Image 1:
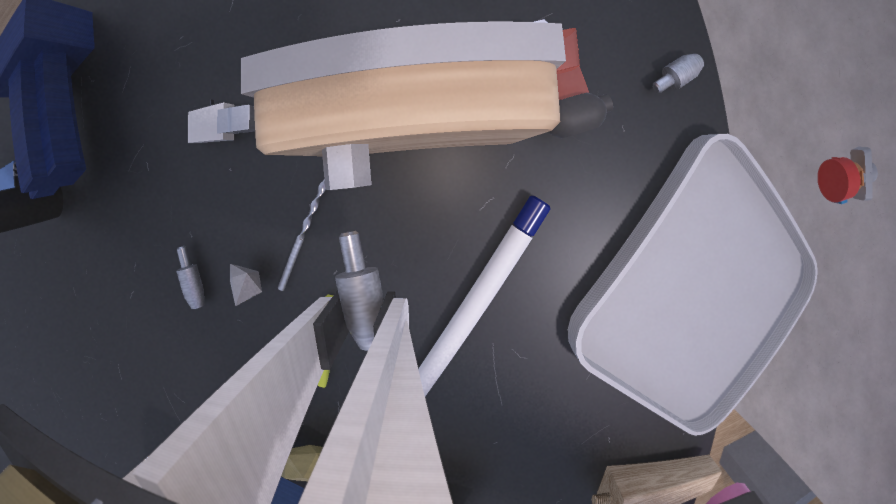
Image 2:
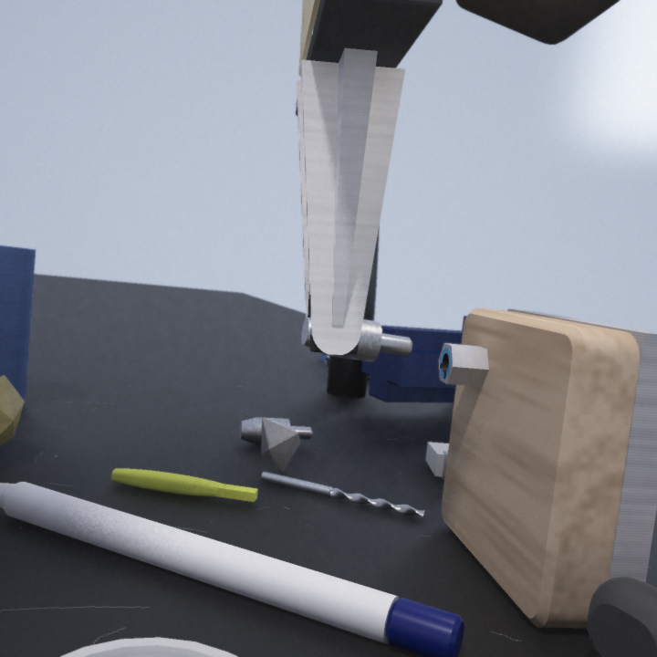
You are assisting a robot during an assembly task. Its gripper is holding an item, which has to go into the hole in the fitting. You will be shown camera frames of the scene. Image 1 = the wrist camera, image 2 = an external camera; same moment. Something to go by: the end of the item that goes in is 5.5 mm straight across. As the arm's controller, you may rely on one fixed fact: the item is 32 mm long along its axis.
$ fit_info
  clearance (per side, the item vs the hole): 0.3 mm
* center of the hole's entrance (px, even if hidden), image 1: x=348, y=187
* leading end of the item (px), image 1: x=348, y=231
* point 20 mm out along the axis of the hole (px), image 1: x=355, y=259
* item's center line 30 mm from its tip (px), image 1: x=370, y=338
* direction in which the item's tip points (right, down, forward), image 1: [-0.16, -0.97, -0.17]
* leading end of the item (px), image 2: x=409, y=347
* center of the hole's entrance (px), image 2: x=445, y=363
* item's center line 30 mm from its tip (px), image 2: x=311, y=332
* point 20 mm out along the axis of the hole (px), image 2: x=380, y=357
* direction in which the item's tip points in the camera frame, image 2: [0.95, 0.15, 0.26]
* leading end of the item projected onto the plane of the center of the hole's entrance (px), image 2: x=446, y=350
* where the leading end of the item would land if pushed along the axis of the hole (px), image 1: x=343, y=188
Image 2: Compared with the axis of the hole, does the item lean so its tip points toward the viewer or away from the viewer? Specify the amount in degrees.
away, 6°
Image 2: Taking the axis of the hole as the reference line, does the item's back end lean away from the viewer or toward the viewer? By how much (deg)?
toward, 6°
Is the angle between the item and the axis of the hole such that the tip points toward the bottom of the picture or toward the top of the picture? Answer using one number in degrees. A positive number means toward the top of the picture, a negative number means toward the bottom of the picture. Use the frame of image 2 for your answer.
-3
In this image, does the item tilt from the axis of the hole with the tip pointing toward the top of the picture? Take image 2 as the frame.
no
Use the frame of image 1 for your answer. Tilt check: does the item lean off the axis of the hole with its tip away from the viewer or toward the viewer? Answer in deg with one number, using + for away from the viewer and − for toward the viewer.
+5
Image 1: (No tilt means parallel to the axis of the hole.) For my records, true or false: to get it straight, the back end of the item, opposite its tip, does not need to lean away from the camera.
False
